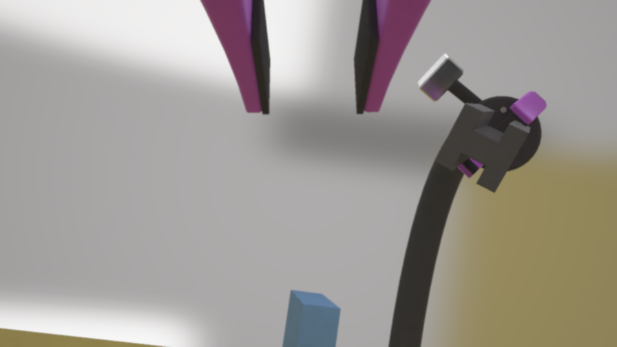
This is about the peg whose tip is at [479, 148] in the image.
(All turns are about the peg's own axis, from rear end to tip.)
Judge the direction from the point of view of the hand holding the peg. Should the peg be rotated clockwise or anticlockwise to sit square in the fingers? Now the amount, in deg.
Anticlockwise, 18 degrees

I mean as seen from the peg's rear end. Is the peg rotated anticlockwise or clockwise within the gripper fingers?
Clockwise

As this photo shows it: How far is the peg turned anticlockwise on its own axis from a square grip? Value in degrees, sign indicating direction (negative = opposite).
+18

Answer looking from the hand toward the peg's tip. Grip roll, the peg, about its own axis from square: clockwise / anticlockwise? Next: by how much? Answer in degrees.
Clockwise, 18 degrees

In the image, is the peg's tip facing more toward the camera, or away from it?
Toward
